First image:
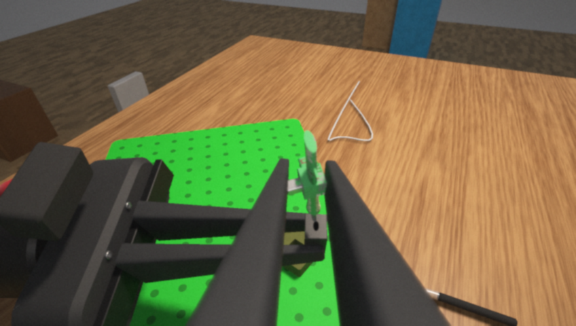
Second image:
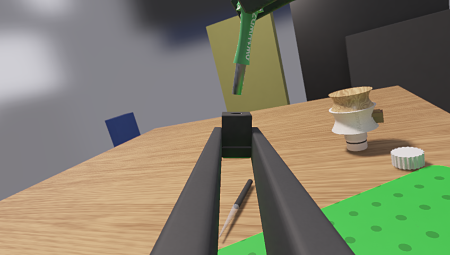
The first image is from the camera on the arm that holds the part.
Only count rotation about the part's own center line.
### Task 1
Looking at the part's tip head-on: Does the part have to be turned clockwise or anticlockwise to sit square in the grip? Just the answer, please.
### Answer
Anticlockwise

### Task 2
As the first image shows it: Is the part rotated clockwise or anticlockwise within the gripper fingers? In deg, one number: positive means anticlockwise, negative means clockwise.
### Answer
17.3

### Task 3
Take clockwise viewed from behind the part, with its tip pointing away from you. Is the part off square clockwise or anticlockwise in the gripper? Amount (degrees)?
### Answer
17.3° anticlockwise

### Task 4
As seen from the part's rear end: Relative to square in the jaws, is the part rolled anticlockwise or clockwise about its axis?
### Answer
Anticlockwise
